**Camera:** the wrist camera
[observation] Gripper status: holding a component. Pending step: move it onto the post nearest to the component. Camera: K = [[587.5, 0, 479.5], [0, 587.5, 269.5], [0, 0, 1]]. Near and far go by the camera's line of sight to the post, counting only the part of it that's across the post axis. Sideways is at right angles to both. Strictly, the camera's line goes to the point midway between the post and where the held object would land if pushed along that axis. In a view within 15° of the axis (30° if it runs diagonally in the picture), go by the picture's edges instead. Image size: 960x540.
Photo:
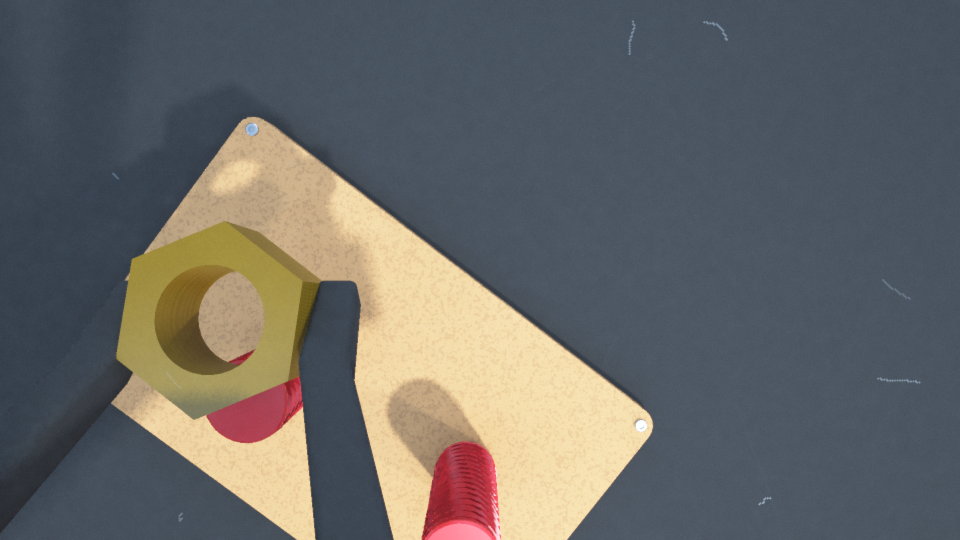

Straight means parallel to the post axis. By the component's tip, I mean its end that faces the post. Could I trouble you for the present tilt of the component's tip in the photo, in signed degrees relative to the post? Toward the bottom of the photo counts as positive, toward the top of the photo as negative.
+6°
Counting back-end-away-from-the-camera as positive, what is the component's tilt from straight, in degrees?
-3 degrees
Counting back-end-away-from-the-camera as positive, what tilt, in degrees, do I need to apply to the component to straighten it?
3 degrees
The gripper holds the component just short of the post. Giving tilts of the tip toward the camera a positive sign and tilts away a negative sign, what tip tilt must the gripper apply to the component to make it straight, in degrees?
+3°
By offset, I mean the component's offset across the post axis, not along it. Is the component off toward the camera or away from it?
toward
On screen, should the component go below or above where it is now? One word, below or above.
below
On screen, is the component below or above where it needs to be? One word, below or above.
above
